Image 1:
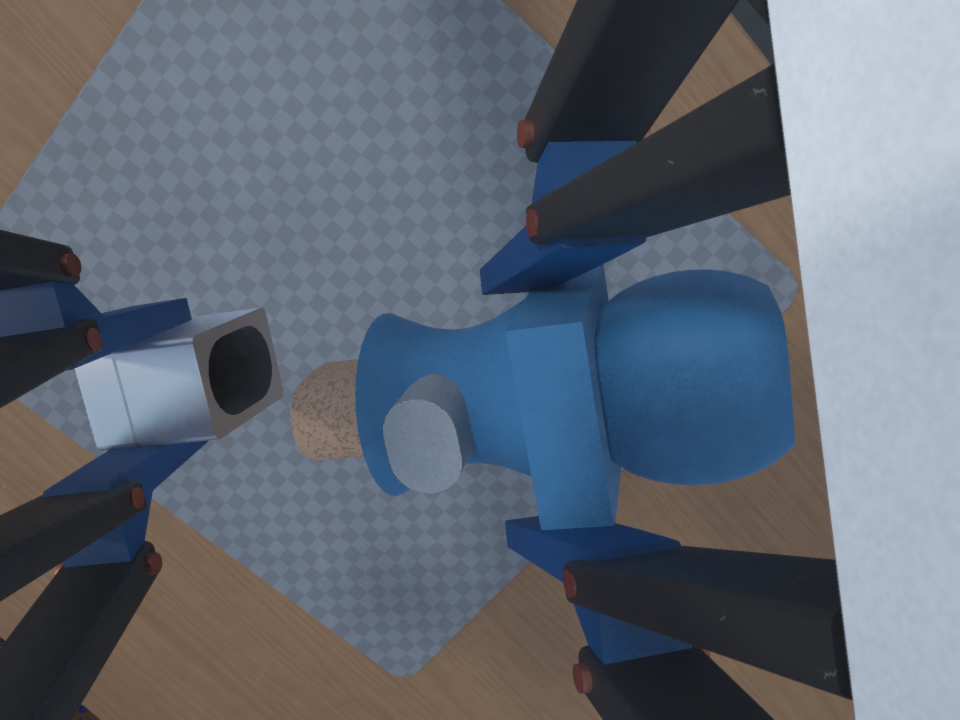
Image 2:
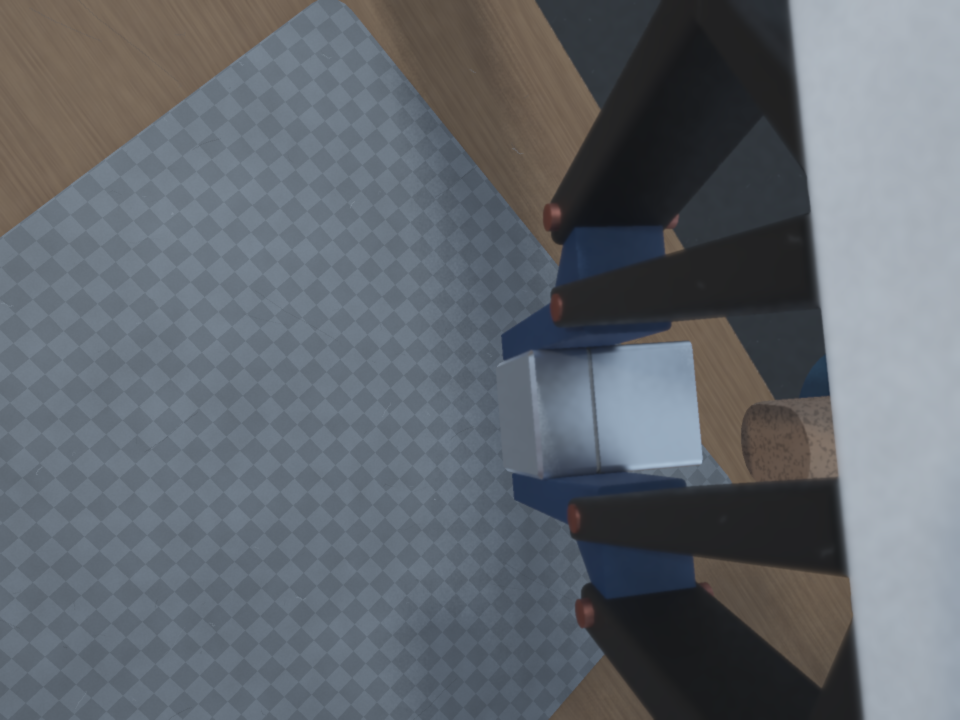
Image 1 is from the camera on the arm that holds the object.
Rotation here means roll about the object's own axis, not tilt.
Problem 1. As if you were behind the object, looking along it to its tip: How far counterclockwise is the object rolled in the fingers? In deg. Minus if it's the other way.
20

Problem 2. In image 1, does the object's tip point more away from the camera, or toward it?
Away
